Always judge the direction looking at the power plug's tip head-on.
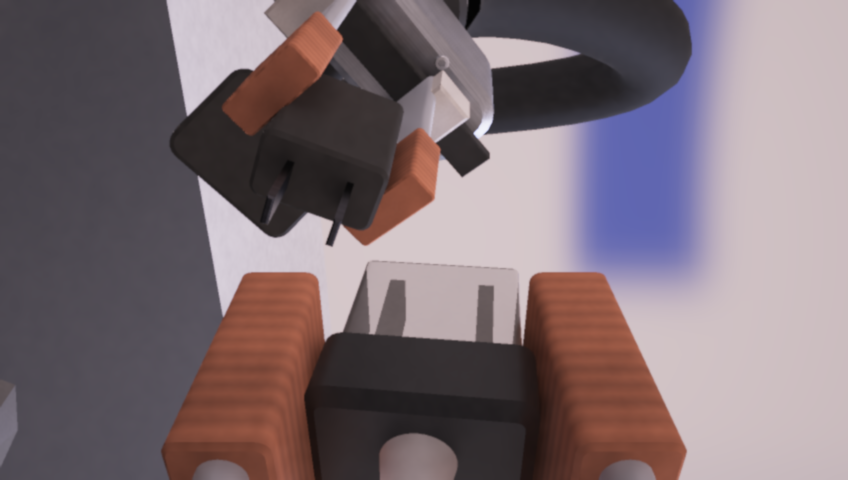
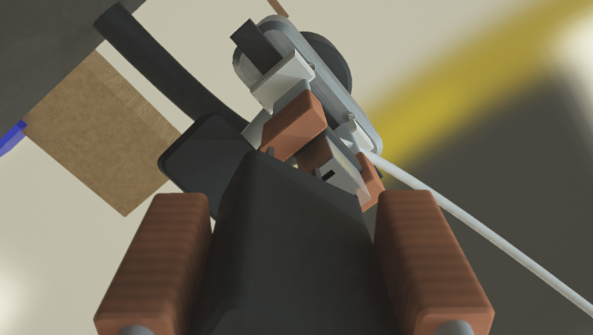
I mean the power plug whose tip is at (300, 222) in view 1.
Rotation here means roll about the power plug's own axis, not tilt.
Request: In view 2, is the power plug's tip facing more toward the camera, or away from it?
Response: away

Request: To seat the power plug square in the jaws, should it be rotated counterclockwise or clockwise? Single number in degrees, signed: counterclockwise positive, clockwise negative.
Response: -29
